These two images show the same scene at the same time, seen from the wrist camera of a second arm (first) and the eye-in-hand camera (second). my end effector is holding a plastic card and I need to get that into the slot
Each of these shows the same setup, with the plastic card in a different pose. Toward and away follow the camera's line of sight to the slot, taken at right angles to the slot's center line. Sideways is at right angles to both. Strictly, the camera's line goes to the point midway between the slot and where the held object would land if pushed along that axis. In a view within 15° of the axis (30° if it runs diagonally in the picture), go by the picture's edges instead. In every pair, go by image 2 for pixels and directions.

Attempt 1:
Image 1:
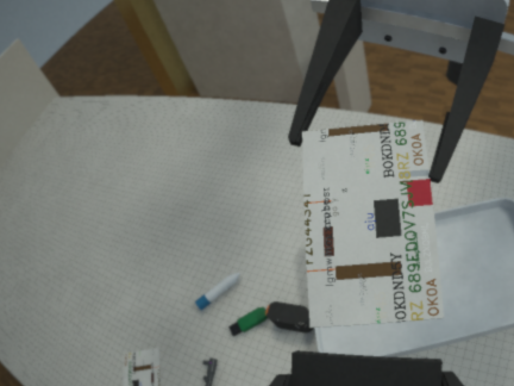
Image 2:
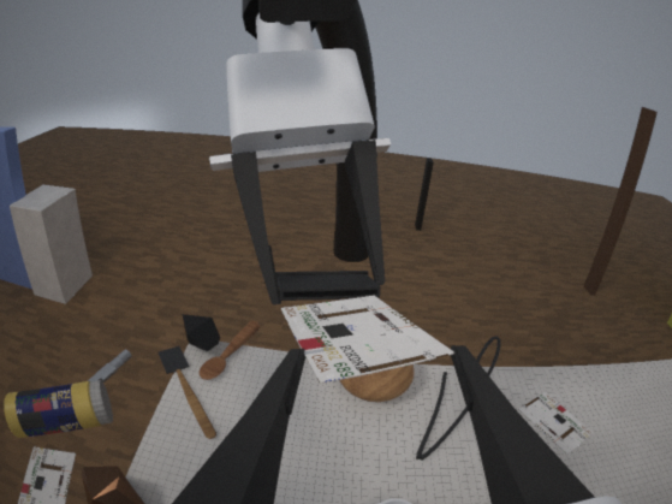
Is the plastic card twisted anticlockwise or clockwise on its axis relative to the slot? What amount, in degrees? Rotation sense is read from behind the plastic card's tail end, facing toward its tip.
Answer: 4 degrees anticlockwise
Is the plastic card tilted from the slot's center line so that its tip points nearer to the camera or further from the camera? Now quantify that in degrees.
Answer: 4 degrees nearer
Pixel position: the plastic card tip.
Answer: x=328, y=302
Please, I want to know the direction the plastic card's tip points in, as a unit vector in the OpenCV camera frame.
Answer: [-0.39, -0.09, 0.92]

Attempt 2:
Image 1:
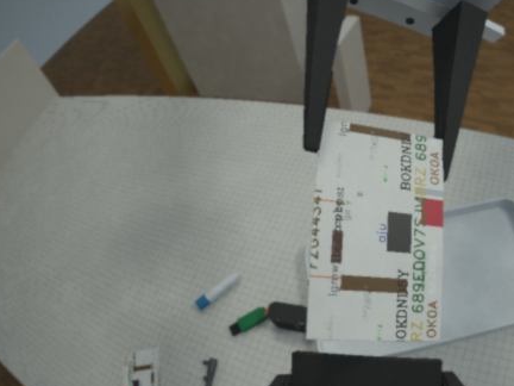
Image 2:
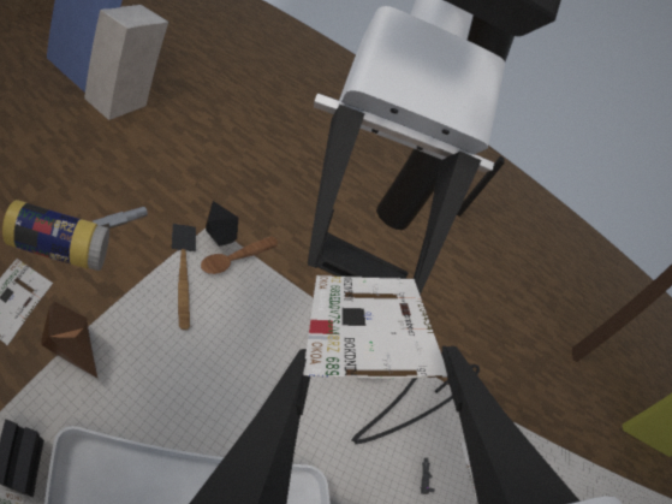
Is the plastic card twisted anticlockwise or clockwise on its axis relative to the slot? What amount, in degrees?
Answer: 25 degrees anticlockwise
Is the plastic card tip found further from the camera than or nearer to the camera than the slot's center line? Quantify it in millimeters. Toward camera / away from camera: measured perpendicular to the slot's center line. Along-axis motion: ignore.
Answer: 7.6 mm nearer
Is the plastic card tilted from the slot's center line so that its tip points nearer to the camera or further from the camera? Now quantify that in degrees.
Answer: 0 degrees
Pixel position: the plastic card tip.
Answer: x=365, y=278
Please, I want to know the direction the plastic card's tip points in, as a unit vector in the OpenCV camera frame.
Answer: [-0.10, -0.29, 0.95]

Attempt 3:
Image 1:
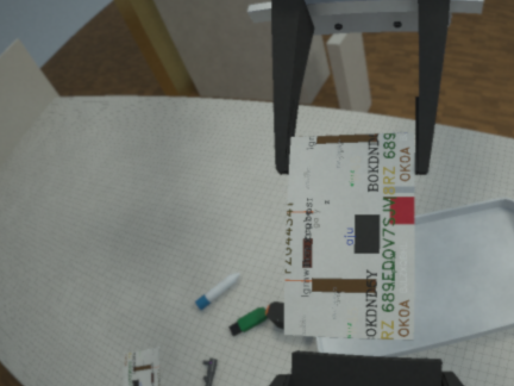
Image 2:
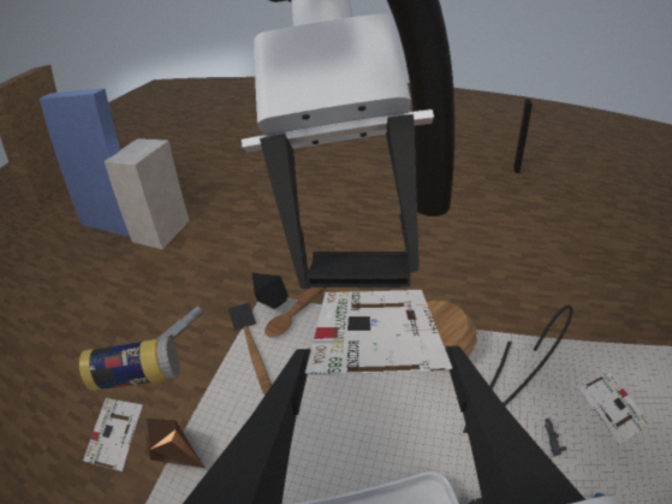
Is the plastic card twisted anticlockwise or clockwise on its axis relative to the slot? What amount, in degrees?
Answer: 1 degree anticlockwise
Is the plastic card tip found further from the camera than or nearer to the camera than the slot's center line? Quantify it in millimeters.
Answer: 2.8 mm further
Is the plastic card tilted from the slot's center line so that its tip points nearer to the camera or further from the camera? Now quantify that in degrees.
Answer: 4 degrees further
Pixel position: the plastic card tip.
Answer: x=373, y=291
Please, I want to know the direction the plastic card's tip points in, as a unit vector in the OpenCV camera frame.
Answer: [-0.05, -0.17, 0.98]

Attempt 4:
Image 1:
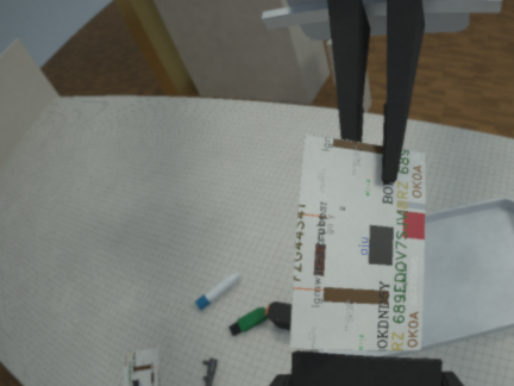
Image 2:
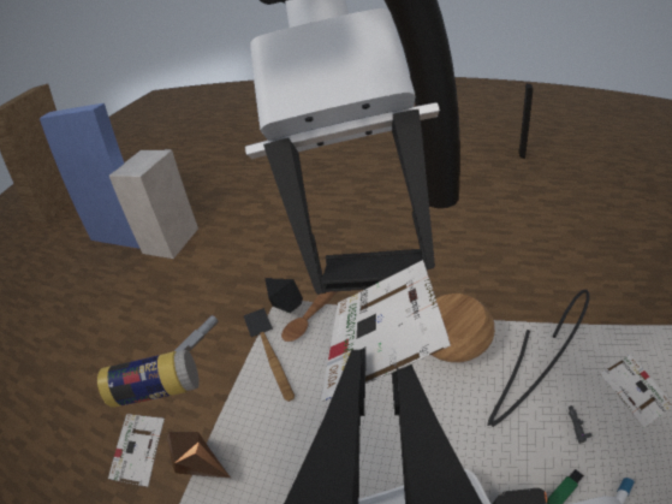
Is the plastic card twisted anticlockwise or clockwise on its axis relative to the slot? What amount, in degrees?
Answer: 25 degrees anticlockwise
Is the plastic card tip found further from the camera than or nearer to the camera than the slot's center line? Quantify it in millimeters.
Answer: 1.7 mm nearer
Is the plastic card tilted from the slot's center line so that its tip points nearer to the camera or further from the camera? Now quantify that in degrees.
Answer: 0 degrees
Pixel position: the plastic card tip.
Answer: x=379, y=282
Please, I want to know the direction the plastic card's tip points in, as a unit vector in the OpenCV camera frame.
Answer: [-0.03, -0.24, 0.97]

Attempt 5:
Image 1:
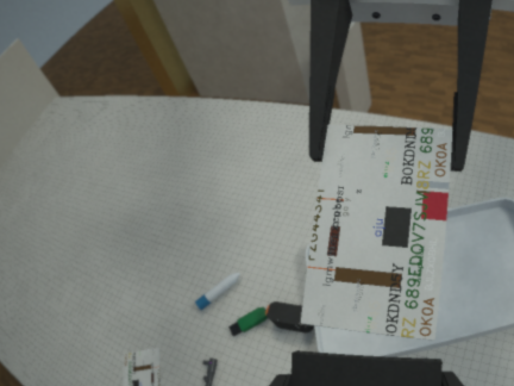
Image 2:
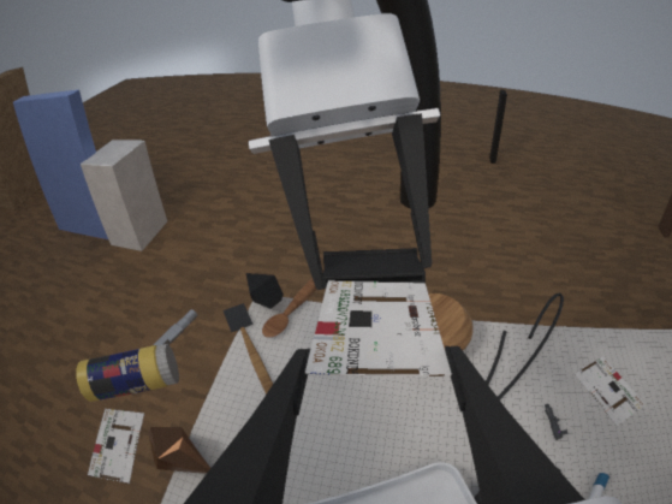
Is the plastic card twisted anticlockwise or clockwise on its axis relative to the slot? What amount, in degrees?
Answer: 3 degrees clockwise
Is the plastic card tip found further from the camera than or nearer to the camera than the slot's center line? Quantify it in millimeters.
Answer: 2.9 mm nearer
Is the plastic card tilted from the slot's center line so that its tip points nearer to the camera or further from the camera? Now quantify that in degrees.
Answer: 1 degree further
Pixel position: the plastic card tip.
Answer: x=376, y=282
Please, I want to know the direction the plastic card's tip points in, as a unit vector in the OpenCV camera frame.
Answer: [-0.03, -0.24, 0.97]
